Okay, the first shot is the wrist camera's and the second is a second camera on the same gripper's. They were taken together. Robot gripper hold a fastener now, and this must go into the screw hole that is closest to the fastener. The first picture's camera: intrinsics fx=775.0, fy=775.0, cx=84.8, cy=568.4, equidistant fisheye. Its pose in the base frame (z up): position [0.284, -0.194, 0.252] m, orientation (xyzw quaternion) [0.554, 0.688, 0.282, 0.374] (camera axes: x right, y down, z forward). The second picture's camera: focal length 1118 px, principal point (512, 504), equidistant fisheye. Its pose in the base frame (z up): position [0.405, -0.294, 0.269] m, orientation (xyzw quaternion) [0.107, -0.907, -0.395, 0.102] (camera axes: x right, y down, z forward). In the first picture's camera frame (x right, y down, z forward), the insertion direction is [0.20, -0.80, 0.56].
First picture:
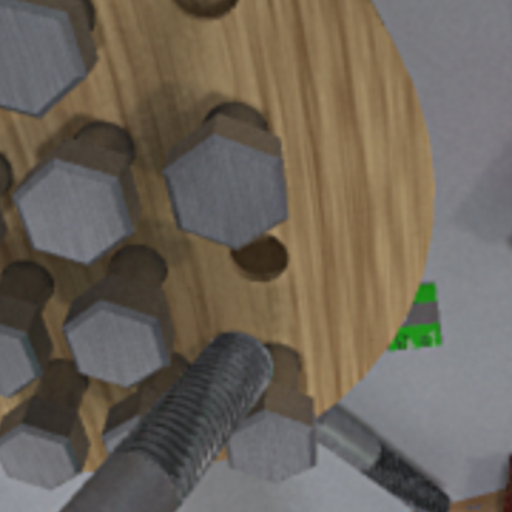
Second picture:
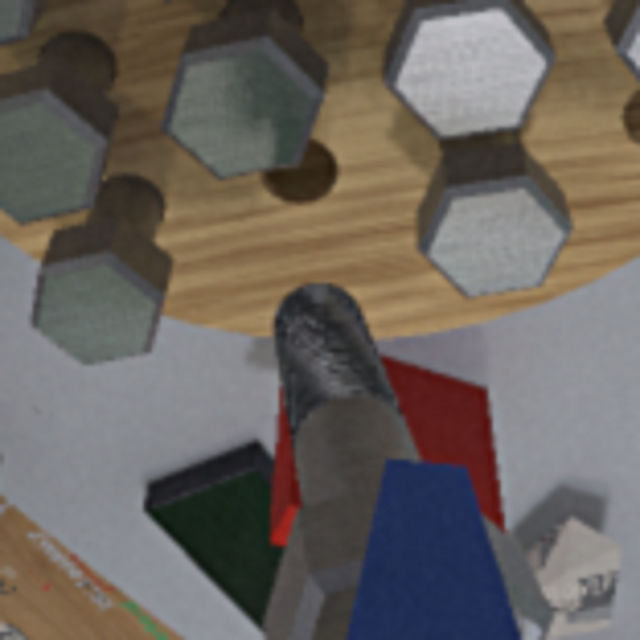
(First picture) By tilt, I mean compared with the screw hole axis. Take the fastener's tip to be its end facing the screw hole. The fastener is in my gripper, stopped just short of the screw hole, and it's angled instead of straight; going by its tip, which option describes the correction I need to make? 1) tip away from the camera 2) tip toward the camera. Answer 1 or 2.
2
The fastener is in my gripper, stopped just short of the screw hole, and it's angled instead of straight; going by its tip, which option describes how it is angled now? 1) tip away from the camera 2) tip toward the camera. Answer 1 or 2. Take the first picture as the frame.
1
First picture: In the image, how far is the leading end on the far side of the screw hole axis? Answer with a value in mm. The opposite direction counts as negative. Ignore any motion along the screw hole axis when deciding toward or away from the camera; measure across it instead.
-6
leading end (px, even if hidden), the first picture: (241, 361)
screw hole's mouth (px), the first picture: (258, 257)
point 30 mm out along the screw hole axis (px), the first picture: (254, 318)
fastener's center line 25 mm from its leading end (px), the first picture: (194, 418)
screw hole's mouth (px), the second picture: (298, 171)
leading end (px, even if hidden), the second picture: (317, 323)
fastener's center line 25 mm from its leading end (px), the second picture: (332, 379)
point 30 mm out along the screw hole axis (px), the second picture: (291, 250)
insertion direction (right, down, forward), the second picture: [-0.10, -0.74, 0.67]
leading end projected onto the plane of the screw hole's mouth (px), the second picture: (326, 162)
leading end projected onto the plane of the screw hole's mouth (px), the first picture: (252, 238)
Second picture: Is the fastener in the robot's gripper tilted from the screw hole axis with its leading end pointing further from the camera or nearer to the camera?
further
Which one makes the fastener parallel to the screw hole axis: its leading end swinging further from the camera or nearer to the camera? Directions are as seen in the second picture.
nearer
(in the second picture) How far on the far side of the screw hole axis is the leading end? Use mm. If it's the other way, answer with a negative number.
-3
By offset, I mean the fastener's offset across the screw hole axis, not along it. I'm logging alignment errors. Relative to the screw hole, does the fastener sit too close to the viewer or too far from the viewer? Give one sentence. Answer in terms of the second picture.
It sits too close to the viewer.
